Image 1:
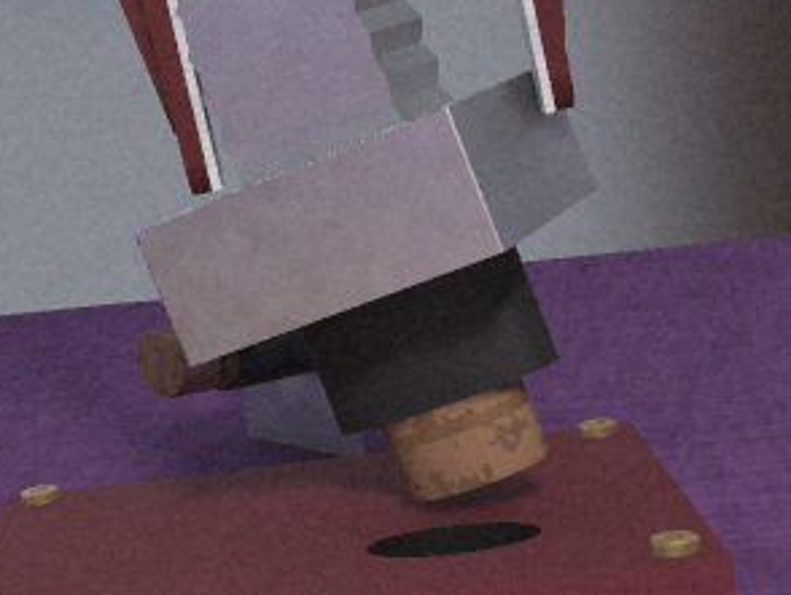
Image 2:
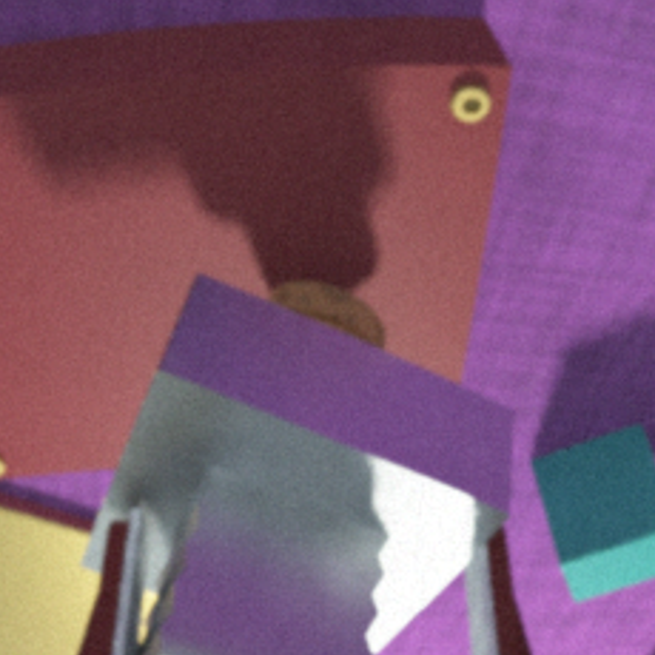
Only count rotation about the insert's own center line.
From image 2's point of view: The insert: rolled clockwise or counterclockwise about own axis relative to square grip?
clockwise
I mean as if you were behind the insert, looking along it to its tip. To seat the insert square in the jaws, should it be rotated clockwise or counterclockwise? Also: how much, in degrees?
22° counterclockwise
